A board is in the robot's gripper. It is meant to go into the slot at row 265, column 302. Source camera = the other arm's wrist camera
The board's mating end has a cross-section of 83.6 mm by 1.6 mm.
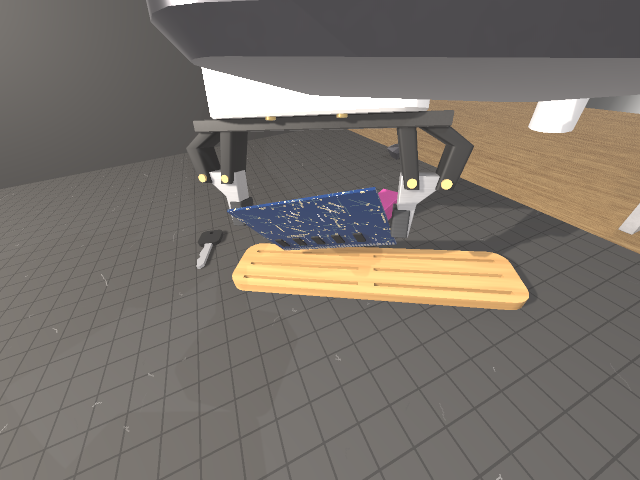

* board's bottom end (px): (335, 246)
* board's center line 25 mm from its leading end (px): (320, 232)
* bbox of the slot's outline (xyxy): [251, 261, 357, 269]
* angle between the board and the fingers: 45.7 degrees
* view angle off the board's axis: 30.3 degrees
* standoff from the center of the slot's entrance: 18.4 mm
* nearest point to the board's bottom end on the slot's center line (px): (299, 247)
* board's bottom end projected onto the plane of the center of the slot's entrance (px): (336, 265)
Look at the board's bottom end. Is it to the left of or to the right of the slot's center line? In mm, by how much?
25.2 mm right
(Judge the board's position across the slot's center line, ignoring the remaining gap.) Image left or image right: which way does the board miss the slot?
Image right
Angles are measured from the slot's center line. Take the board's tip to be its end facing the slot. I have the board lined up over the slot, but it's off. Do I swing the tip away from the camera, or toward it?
Toward the camera.
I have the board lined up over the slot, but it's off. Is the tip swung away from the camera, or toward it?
Away from the camera.
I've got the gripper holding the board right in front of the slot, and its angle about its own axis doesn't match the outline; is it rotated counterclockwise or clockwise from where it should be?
It's rotated 4.5° clockwise from where it should be.
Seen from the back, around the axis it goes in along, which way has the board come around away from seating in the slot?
Clockwise
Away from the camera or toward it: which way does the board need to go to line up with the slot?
away
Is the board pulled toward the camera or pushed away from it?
pulled
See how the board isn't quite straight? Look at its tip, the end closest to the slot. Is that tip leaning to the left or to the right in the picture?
Right
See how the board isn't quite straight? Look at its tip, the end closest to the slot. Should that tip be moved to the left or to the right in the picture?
Left
